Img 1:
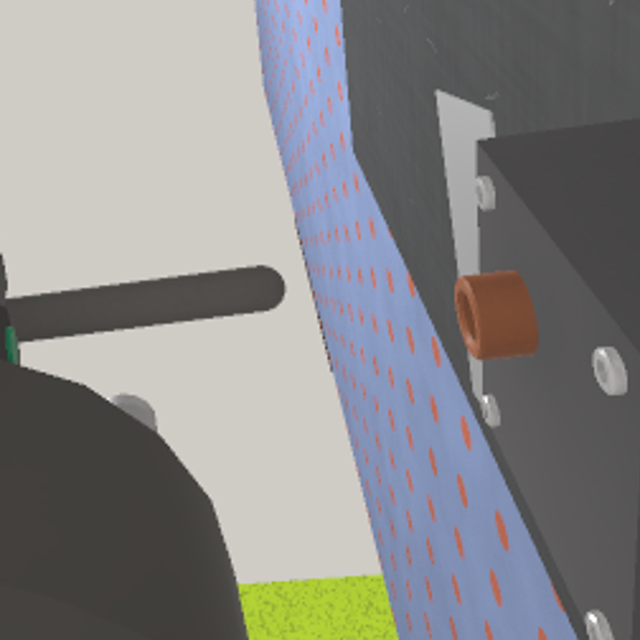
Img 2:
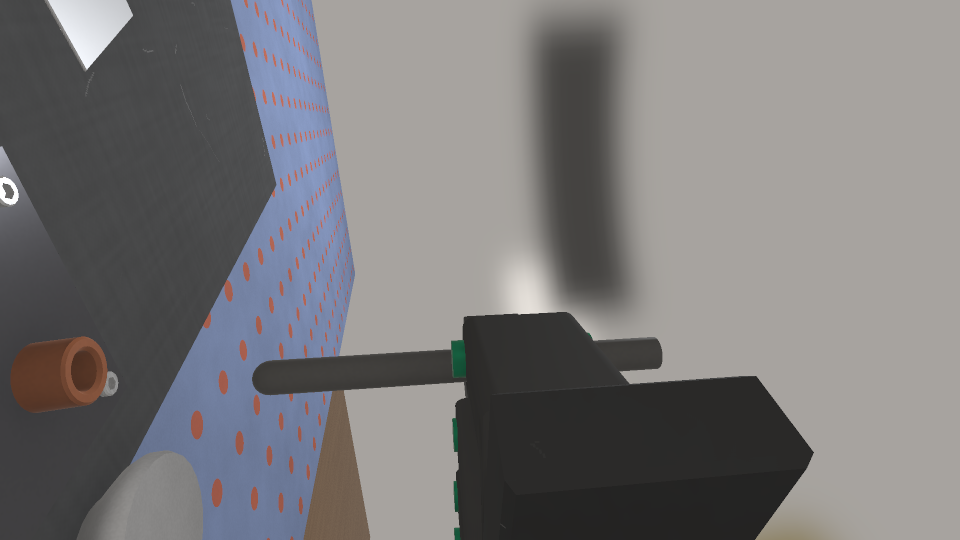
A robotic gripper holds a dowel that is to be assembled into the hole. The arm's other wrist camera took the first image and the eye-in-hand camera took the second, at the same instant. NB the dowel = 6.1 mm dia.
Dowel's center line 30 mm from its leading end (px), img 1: (64, 313)
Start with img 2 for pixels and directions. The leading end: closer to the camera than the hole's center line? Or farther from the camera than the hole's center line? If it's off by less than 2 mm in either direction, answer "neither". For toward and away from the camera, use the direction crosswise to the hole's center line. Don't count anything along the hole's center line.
Farther
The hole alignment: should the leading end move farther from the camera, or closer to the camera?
Closer
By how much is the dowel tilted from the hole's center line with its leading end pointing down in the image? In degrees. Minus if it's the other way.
-5
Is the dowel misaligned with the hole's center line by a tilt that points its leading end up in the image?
Yes
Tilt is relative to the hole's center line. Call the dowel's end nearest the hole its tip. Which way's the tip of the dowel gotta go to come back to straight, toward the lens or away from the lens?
Toward
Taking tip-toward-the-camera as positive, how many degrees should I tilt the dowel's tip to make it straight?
2 degrees
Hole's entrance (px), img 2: (87, 370)
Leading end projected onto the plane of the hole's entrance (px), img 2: (110, 400)
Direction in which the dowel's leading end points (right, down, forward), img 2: [-0.99, 0.05, -0.10]
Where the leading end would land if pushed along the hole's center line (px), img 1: (462, 265)
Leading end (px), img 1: (284, 285)
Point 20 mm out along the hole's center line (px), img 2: (220, 351)
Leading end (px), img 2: (253, 378)
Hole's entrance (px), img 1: (466, 318)
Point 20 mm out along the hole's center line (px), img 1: (314, 334)
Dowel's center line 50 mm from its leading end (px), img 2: (531, 360)
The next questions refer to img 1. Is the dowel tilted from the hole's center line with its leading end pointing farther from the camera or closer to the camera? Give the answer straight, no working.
Farther
